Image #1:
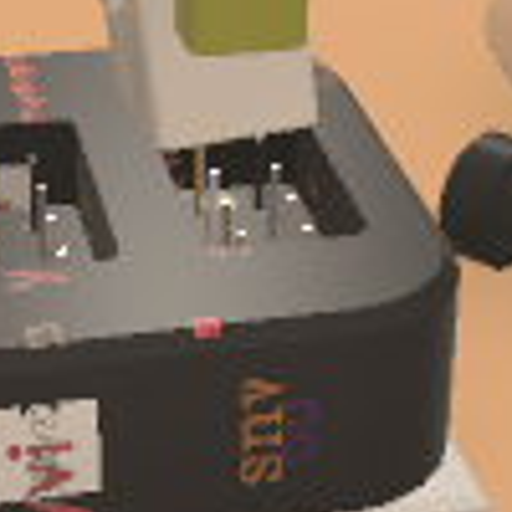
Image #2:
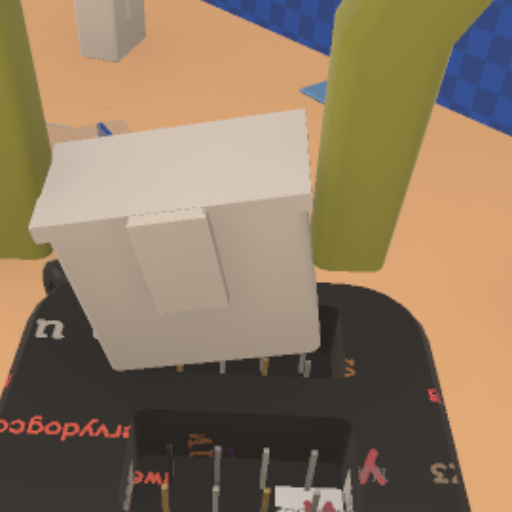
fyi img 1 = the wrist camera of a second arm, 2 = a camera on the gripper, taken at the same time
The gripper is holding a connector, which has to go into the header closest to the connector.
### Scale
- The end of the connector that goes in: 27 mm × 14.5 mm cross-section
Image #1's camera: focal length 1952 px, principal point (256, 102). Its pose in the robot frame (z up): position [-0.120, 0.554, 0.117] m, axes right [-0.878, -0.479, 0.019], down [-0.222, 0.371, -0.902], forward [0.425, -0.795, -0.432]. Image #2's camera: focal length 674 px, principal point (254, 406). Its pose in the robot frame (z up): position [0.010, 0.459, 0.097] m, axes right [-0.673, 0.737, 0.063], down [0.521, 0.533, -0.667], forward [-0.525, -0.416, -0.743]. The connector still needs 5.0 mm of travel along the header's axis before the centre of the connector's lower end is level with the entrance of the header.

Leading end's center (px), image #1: (211, 104)
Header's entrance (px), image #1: (251, 169)
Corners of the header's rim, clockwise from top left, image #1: (143, 111), (293, 98), (373, 233), (202, 251)
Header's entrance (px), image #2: (245, 335)
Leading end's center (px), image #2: (216, 321)
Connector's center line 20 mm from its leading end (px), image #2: (179, 194)
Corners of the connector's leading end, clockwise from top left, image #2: (124, 293), (315, 272), (321, 352), (110, 373)
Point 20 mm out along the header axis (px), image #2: (254, 210)
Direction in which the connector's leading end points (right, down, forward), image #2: [0.15, 0.59, 0.79]
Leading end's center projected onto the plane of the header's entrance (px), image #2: (215, 348)
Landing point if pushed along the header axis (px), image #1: (210, 152)

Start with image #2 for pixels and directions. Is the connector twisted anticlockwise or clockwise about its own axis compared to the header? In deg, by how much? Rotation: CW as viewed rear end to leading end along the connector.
Clockwise, 0.2 deg

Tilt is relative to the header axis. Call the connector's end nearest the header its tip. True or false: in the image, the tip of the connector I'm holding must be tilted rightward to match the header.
False

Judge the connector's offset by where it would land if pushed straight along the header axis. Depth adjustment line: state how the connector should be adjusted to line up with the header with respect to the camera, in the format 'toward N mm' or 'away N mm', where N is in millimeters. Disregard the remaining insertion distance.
away 3.0 mm

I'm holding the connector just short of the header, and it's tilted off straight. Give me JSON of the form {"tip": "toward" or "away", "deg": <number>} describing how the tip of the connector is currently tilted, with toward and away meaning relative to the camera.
{"tip": "away", "deg": 5.5}

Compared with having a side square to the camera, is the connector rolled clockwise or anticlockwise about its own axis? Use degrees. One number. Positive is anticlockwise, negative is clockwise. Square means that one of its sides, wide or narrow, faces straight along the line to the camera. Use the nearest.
-13.7
